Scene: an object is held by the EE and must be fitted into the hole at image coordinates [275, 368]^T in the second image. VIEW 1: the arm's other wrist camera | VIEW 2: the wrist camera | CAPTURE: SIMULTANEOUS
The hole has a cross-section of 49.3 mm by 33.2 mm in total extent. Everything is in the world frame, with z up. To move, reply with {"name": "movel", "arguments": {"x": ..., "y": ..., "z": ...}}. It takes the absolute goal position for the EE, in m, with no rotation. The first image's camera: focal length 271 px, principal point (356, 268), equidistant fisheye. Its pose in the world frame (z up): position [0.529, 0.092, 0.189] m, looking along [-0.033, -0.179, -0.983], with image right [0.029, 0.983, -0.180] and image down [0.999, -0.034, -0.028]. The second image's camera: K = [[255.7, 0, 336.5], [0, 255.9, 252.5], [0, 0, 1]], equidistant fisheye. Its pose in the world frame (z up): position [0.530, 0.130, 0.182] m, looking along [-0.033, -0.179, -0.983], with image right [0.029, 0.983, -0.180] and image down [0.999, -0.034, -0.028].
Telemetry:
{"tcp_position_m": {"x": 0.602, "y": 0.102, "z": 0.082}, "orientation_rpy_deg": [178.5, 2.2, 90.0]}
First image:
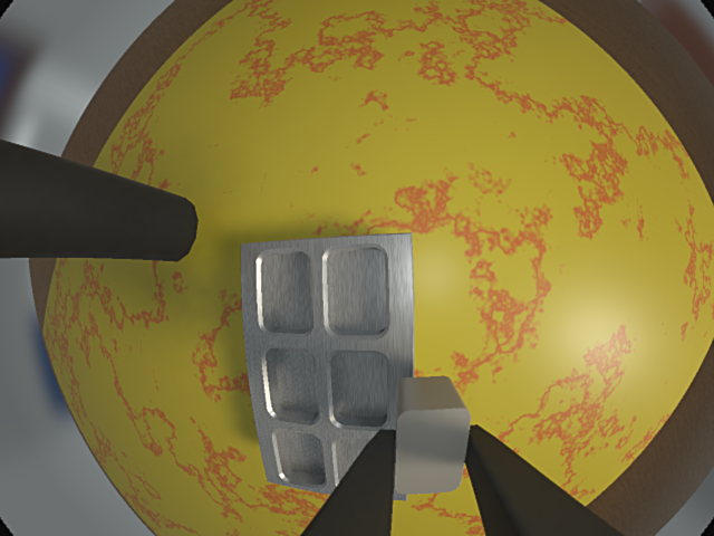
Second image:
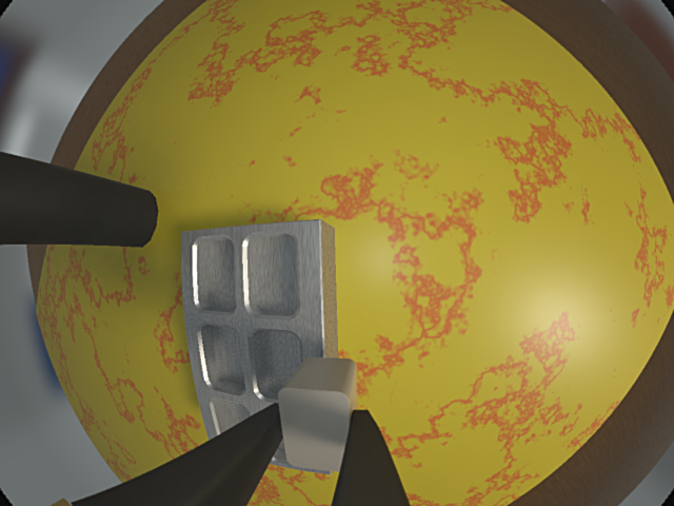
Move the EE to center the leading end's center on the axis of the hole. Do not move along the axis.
{"name": "movel", "arguments": {"x": 0.595, "y": 0.065, "z": 0.082}}

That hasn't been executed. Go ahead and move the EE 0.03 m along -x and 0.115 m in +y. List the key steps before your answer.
Now at {"x": 0.602, "y": 0.102, "z": 0.082}
Move by {"x": -0.030, "y": 0.115, "z": 0.000}
x: 0.602 - 0.030 = 0.572
y: 0.102 + 0.115 = 0.217
z: 0.082 + 0.000 = 0.082
=> {"name": "movel", "arguments": {"x": 0.572, "y": 0.217, "z": 0.082}}
